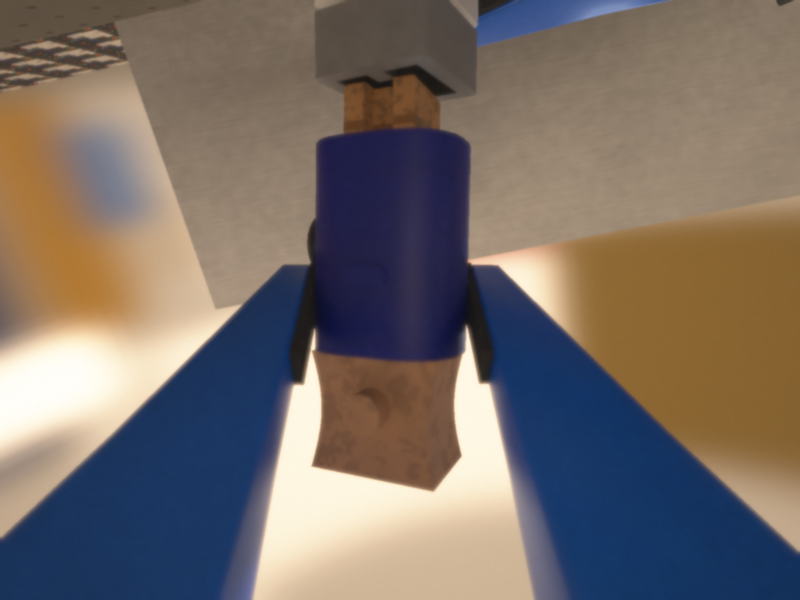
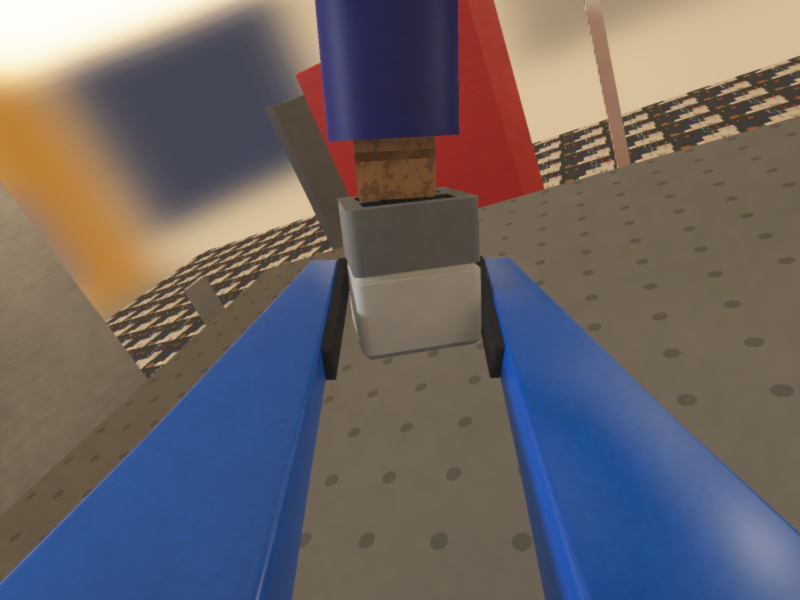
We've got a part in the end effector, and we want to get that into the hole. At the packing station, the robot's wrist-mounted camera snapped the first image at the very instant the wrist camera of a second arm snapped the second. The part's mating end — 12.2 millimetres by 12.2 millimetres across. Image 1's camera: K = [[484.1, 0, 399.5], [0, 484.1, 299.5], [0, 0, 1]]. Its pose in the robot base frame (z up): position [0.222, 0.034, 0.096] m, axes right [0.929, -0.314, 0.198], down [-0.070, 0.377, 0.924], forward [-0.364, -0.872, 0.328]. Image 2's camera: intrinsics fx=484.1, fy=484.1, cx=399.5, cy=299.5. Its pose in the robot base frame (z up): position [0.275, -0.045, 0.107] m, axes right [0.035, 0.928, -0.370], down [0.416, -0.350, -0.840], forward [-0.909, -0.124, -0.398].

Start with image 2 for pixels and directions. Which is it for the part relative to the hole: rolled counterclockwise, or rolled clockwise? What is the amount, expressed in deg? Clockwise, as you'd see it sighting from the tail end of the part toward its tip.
7 degrees clockwise
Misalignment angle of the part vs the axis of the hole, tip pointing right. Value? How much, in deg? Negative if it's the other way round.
-2
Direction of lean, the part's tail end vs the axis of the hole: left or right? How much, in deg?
2 degrees right
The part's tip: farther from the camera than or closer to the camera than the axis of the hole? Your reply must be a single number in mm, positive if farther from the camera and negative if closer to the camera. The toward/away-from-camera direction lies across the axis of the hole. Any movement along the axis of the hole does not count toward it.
1.2
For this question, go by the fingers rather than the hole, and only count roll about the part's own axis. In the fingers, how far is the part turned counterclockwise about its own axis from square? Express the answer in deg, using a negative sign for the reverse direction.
25
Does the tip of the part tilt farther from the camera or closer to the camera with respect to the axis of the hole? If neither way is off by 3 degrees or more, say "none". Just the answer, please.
none
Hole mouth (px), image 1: [398, 87]
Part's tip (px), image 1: [394, 92]
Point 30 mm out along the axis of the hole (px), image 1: [398, 270]
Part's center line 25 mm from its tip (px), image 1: [392, 243]
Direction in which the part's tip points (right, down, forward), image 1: [0.02, -1.00, -0.06]
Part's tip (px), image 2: [395, 194]
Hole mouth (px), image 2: [401, 197]
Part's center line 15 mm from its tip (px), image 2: [390, 97]
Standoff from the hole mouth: 0.4 mm
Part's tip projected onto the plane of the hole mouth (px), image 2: [395, 197]
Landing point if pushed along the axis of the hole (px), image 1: [394, 90]
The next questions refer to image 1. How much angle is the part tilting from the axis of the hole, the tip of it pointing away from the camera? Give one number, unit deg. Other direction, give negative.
2
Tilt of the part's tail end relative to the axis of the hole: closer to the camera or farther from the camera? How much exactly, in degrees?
2 degrees closer
